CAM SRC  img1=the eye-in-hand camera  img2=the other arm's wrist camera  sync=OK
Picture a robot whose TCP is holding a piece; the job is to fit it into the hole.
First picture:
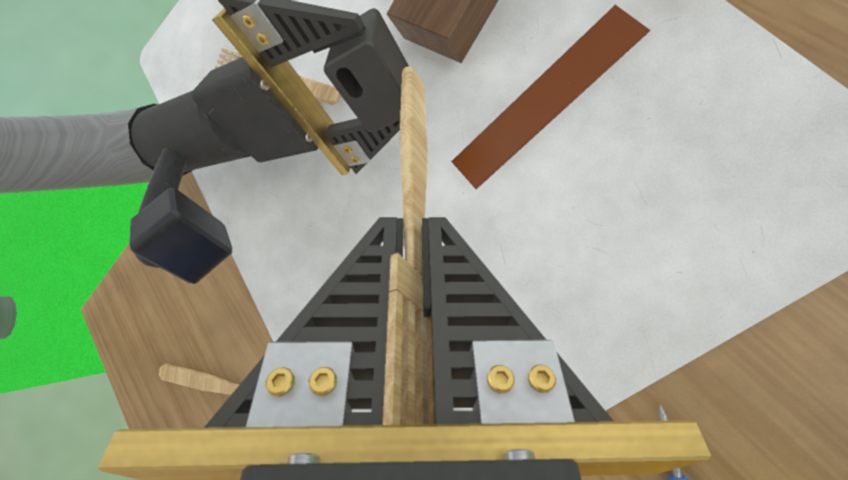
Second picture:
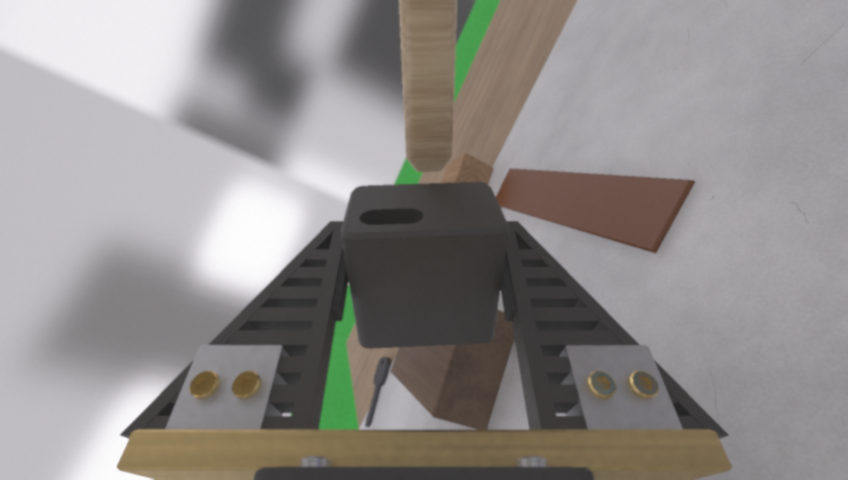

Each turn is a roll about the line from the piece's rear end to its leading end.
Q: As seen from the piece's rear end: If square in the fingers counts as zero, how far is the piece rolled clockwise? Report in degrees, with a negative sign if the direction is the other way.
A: -31
